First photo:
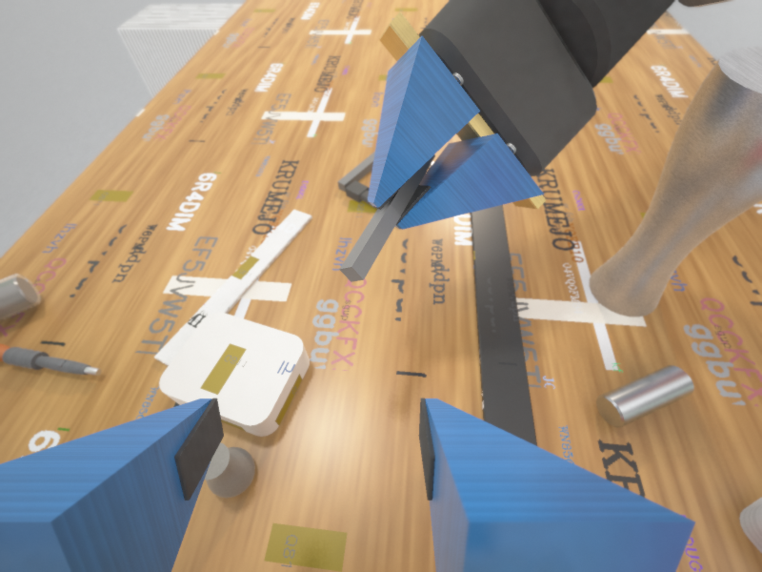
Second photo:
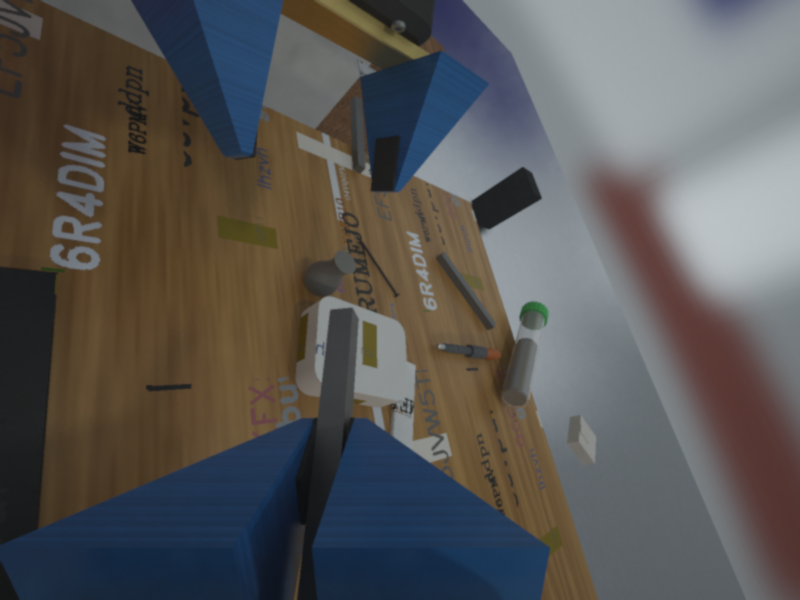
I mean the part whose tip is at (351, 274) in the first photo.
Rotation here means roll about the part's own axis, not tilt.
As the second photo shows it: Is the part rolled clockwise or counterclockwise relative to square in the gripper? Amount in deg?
10 degrees counterclockwise

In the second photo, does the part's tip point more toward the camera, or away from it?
away

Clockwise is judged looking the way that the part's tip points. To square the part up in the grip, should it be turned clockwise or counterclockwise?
clockwise

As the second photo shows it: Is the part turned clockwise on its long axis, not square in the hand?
no

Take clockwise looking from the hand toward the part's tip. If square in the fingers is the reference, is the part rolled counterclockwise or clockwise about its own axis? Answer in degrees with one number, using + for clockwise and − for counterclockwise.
-10

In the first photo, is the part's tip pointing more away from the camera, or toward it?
toward
